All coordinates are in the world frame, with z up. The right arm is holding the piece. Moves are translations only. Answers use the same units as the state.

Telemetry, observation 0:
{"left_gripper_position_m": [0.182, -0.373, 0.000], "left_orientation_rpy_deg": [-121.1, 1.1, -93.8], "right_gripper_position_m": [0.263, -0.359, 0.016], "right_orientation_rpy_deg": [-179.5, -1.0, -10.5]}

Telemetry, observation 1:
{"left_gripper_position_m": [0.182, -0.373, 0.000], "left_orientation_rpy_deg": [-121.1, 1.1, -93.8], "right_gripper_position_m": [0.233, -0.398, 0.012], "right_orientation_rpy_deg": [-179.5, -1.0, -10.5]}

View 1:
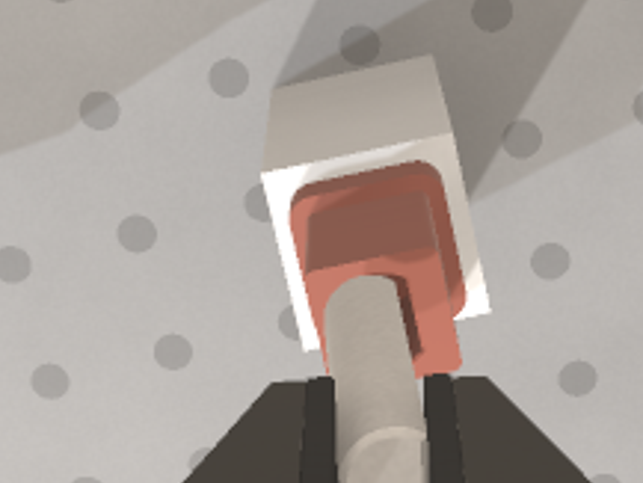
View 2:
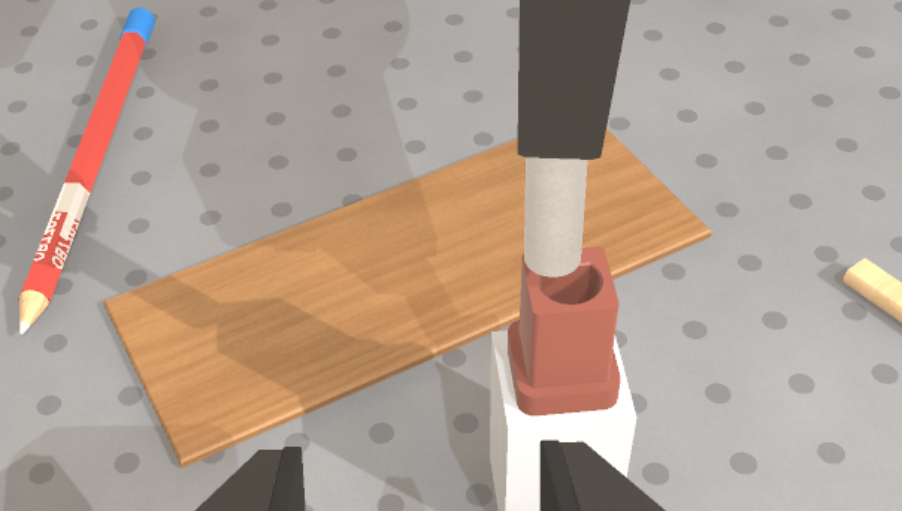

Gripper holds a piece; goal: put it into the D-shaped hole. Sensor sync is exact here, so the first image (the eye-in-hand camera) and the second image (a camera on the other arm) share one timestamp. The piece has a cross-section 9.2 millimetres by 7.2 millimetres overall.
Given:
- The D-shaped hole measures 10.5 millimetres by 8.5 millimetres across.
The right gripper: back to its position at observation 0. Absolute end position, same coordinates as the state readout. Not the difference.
[0.263, -0.359, 0.016]
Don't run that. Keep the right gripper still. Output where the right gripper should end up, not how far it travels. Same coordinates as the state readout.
[0.233, -0.398, 0.012]
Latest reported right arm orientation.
[-179.5, -1.0, -10.5]
